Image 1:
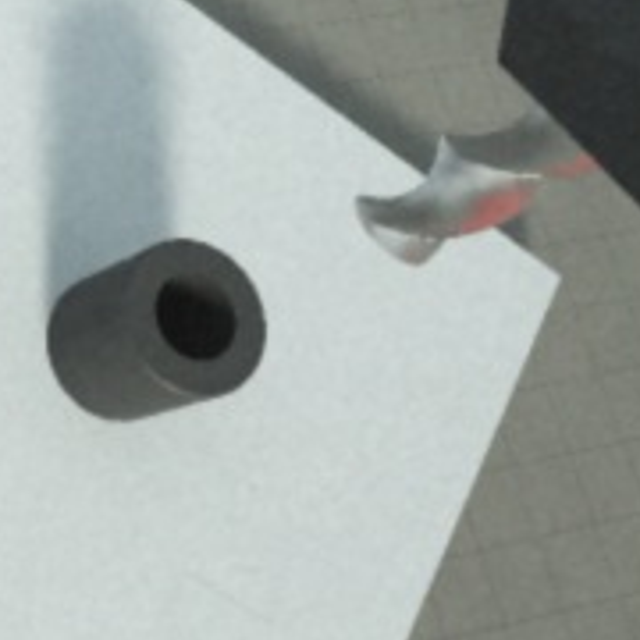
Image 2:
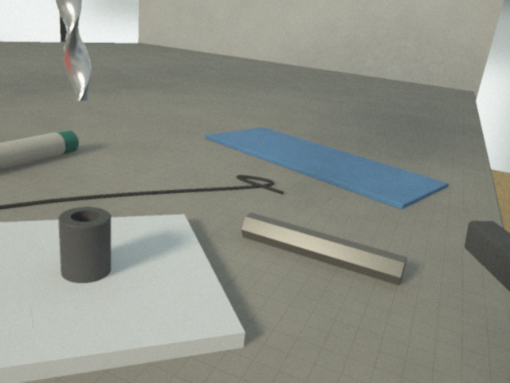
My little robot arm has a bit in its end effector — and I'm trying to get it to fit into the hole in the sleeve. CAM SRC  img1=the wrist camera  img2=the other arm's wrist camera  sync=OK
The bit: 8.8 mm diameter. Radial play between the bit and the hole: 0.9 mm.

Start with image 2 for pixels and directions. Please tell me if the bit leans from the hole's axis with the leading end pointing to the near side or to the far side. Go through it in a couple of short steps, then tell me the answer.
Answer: If it were straight, the bit would be seen about 79° from end-on
It's seen about 89° from end-on
Its rear end leans 89 - 79 = 10° to the far side, so its leading end points to the near side
=> near side
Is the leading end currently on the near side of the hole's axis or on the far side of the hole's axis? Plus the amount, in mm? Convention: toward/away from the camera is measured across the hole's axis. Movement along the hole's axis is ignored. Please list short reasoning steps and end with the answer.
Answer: Image 2: leading end at (82, 100), hole at (85, 216)
Image 1: leading end at (389, 230), hole at (195, 316)
Let g be the gap along the axis, d the offset away from image 2's camera, and s the offset to the right in image 2
s ≈ 0.1 mm
In image 2 it looks 40.8 mm out along the axis: 0.91 g + 0.41 d = 40.8
In image 1 it looks -1.2 mm across the axis (down is positive): -0.82 d - 0.57 s = -1.2
Solving: g = 44.2 mm, d = 1.4 mm
=> far side, 1.4 mm
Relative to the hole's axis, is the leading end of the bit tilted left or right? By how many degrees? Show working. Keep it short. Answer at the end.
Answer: Leading end at (82, 100)
30 mm back along its center line: (70, 10)
If it were straight, that would be at (80, 9)
The difference has a component of 10.6 px left
At about 3.23 px/mm, that's 10.6 / 3.23 = 3.3 mm
Its rear end leans asin(3.3 / 30) = 6° that way, so its leading end points right
=> right, 6°
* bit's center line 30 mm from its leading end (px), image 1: (522, 147)
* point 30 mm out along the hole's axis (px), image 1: (325, 267)
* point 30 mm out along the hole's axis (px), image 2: (83, 140)
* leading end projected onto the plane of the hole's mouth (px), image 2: (85, 214)
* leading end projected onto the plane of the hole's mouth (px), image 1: (186, 308)
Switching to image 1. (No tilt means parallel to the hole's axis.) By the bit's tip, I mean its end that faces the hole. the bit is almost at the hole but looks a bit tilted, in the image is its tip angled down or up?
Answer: its tip is angled down.
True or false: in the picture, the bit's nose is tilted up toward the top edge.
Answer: False
